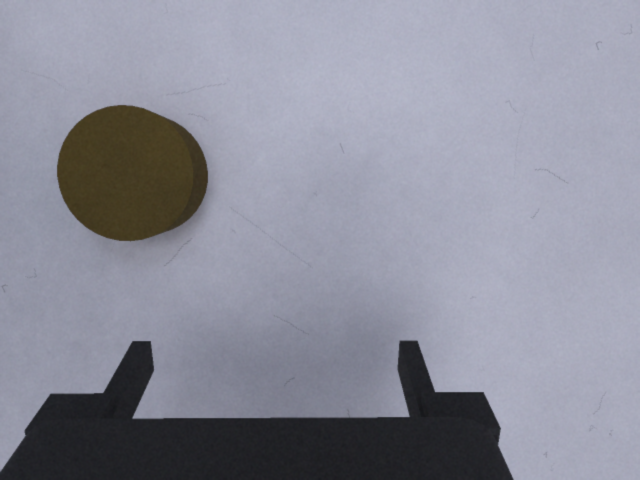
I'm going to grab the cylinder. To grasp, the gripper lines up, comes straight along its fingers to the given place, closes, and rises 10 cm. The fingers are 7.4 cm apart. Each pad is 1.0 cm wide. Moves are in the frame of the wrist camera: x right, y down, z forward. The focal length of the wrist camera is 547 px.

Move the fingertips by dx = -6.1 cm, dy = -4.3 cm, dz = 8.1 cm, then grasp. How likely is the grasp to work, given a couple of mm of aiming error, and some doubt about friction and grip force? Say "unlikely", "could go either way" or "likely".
unlikely
